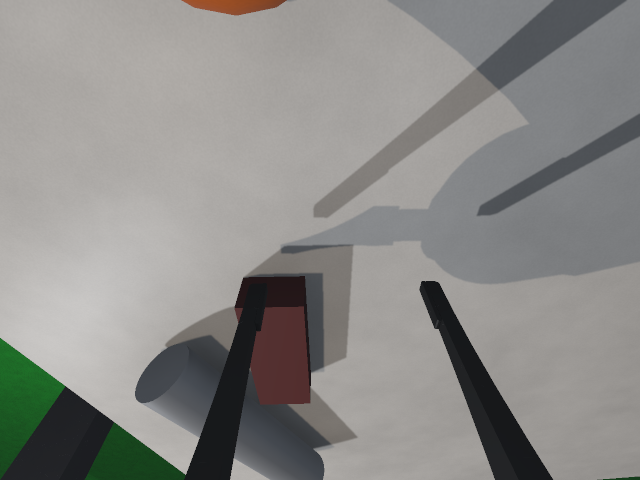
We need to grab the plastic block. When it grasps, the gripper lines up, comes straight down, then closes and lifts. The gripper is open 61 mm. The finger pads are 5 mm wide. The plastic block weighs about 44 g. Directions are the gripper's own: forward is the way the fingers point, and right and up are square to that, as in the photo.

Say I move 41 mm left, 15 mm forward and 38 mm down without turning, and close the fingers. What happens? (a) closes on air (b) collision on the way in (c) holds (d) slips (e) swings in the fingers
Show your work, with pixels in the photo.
Open fingertips: (199, 319) and (317, 318)
Their height above the table: 6 mm
Way in: clear.
The fingers overlap it by 14 mm from their tips.
Width at the pads: 30 mm
Once gripped, the pads press on it about 5° from head-on.
Weight: about 44 g
Center of mass: (280, 347), 18 mm horizontally from the middle of where it's gripped
The pads can hold that.
Answer: c
